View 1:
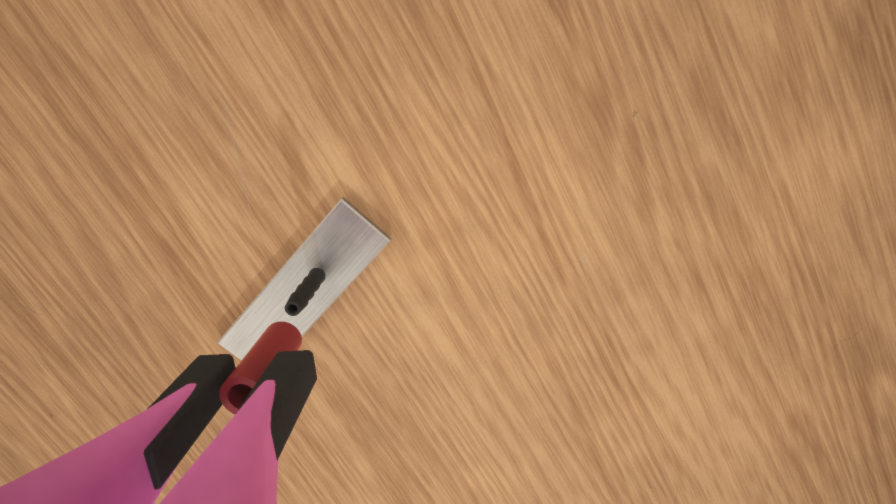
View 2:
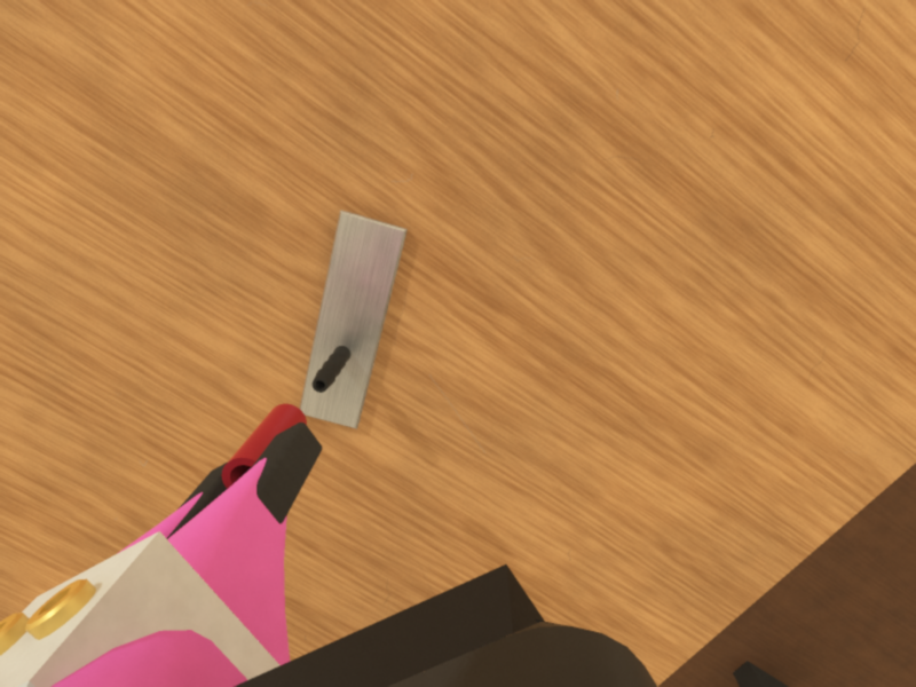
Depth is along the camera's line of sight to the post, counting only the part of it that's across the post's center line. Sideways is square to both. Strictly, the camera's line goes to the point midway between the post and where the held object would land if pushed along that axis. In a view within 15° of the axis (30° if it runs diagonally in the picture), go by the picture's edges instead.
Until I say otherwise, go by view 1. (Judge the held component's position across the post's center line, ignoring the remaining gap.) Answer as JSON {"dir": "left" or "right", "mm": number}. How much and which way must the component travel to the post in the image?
{"dir": "left", "mm": 3}

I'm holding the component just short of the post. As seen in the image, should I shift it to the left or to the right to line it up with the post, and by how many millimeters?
To the left, 3 mm

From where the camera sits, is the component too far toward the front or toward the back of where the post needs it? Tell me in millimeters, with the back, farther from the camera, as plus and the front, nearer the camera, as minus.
-3 mm

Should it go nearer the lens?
No
